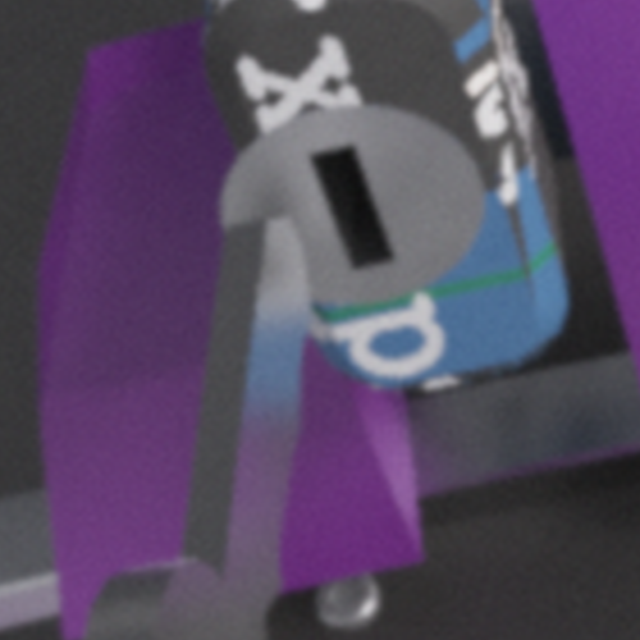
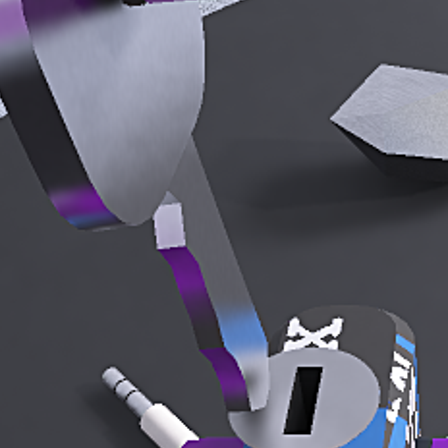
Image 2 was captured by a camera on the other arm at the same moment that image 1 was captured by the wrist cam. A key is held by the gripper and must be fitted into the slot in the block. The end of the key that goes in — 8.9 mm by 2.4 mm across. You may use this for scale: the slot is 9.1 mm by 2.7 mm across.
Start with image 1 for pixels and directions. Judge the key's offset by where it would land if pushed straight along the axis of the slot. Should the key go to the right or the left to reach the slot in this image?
The right

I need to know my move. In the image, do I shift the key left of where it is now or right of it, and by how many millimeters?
Right of it, 4.3 mm

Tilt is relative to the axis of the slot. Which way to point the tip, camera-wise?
Away from the camera.

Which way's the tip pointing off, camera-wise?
Toward the camera.

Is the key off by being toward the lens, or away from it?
Away from the lens, 1.5 mm.

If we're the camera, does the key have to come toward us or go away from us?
toward us

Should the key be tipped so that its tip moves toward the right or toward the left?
Its tip should move toward the left.
